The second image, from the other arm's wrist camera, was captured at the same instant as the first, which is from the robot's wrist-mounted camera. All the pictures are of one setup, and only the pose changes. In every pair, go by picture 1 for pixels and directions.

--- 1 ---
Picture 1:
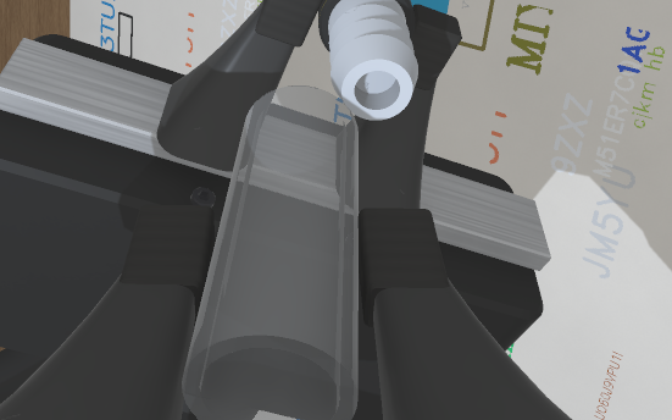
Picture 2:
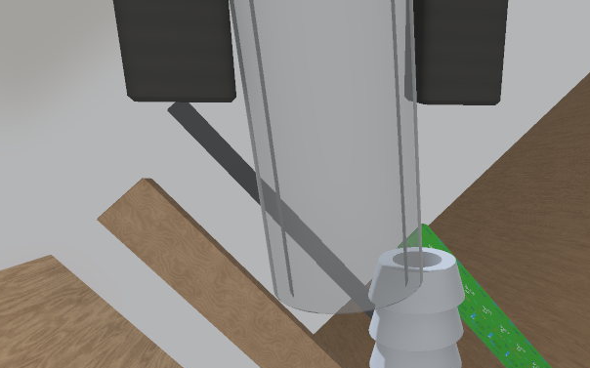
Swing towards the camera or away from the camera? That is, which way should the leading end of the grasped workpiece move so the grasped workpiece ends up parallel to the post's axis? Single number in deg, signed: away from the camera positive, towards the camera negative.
0

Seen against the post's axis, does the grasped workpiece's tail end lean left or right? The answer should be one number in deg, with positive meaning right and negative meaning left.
-3

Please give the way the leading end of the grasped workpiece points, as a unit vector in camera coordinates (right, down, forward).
[0.07, -0.51, 0.86]

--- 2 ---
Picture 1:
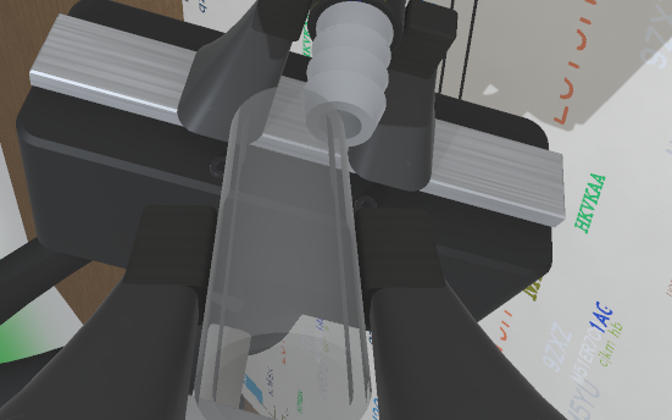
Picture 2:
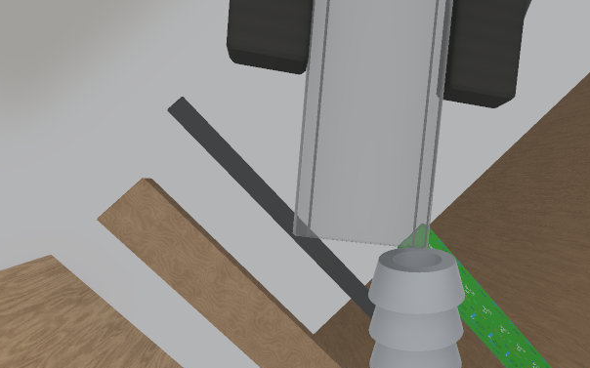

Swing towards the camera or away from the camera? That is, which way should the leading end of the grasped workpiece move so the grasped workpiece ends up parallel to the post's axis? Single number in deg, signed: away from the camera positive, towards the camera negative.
-17

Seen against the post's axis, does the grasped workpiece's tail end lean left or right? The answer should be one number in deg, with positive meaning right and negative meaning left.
7

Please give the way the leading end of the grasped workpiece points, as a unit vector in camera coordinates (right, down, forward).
[0.00, -0.50, 0.87]
